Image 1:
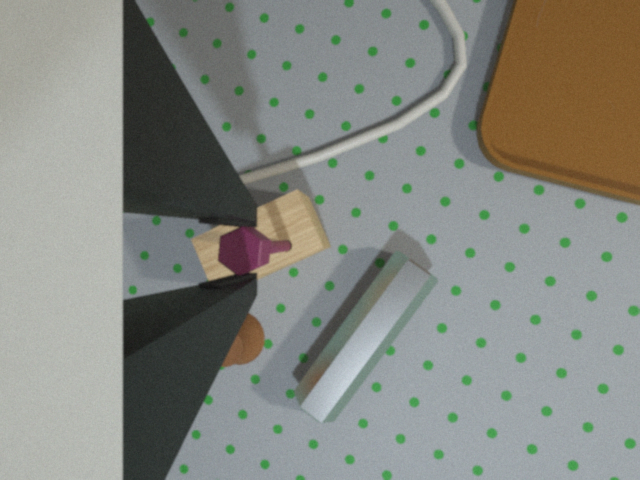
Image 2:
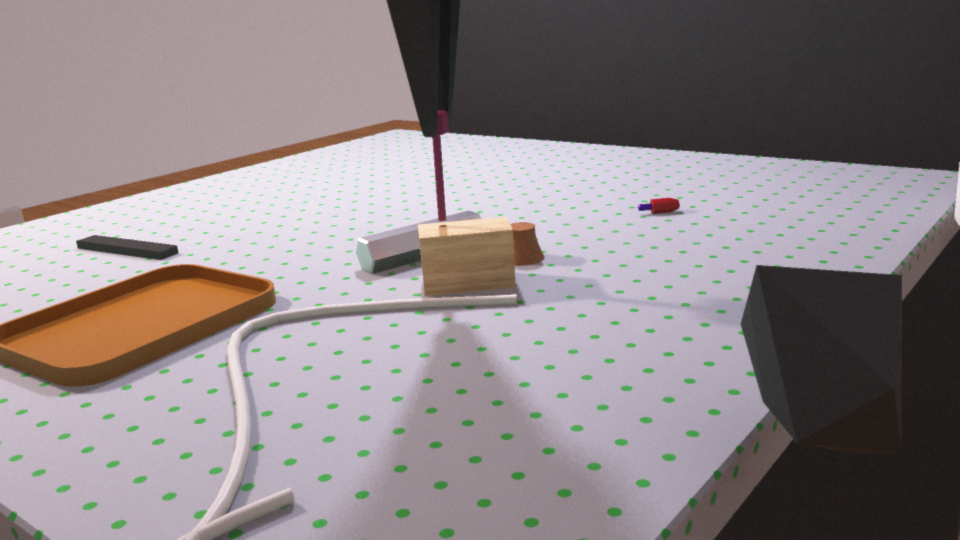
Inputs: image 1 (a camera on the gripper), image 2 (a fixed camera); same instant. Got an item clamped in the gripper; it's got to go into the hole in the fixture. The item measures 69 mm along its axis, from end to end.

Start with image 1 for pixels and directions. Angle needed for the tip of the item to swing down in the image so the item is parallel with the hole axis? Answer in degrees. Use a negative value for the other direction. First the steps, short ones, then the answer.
Tip at (285, 245)
50 mm back along its center line: (255, 249)
If it were straight, that would be at (257, 247)
The difference has a component of 1.4 px down in the image
At about 2.82 px/mm, that's 1.4 / 2.82 = 0.5 mm
Its back end leans asin(0.5 / 50) = 1° that way, so its tip points up in the image
=> 1
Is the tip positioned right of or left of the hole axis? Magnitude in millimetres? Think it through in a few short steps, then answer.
Tip at (285, 245), hole at (286, 245)
Gap along the axis ≈ 3.8 mm
Pushed straight in, it lands at (286, 245)
Its miss has a component of 0.5 px right
Scale that way ≈ 2.06 px/mm
Offset = 0.5 / 2.06 = 0.2 mm
=> 0.2 mm right
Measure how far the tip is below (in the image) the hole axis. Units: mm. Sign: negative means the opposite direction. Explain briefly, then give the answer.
Tip at (285, 245), hole at (286, 245)
Gap along the axis ≈ 3.8 mm
Pushed straight in, it lands at (286, 245)
Its miss has a component of 0.0 px down in the image
Scale that way ≈ 2.09 px/mm
Offset = 0.0 / 2.09 = 0.0 mm
=> 0.0
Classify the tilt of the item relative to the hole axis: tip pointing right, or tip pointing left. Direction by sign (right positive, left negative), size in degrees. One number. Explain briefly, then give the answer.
Tip at (285, 245)
50 mm back along its center line: (255, 249)
If it were straight, that would be at (257, 247)
The difference has a component of 1.3 px left
At about 2.75 px/mm, that's 1.3 / 2.75 = 0.5 mm
Its back end leans asin(0.5 / 50) = 1° that way, so its tip points right
=> 1
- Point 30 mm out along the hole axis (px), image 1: (271, 246)
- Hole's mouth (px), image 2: (443, 225)
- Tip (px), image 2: (442, 220)
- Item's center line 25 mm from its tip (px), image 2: (439, 182)
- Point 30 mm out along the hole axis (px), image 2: (439, 180)
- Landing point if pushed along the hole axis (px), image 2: (442, 225)
